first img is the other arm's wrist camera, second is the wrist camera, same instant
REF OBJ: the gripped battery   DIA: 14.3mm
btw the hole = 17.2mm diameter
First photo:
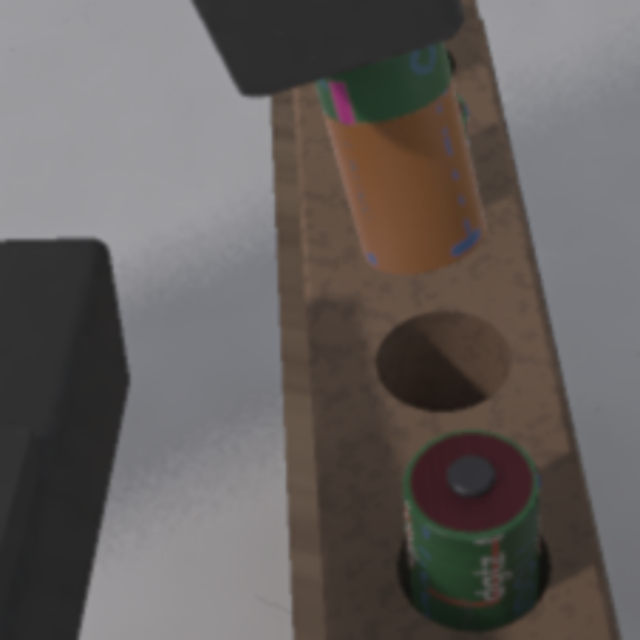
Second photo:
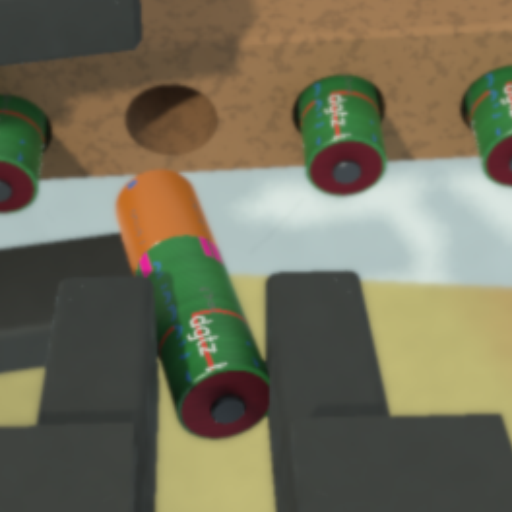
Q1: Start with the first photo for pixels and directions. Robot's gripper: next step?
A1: Swing the gripped battery's tail end 10° right and 13° closer to the camera, pivoting on its tip. Shift the gripped battery 1.4 mm right and 2.6 mm farther from the camera. Then push it straight in.

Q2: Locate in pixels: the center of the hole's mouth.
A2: [443, 360]

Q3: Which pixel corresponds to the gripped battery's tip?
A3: [425, 241]

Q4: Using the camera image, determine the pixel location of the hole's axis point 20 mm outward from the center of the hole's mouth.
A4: [438, 244]

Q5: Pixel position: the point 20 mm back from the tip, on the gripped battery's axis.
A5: [384, 84]

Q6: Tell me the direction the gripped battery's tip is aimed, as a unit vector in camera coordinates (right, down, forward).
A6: [0.24, 0.82, 0.52]

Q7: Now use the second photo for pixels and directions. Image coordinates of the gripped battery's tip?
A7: [155, 204]

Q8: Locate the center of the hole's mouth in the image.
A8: [171, 120]

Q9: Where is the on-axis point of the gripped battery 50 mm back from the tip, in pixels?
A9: [226, 405]

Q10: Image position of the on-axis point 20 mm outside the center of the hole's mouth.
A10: [171, 197]

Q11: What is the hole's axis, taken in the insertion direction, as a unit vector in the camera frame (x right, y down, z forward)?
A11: [-0.01, -0.78, 0.63]

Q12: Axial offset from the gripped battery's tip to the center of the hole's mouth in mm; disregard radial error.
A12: 23.0 mm

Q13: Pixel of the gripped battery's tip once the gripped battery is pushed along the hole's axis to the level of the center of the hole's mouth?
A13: [157, 114]

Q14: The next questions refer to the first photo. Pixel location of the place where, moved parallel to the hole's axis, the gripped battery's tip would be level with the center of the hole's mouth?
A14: [433, 376]

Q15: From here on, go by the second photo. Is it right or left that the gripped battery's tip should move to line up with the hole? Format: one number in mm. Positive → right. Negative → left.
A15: 2.6

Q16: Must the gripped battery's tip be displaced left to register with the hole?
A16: no
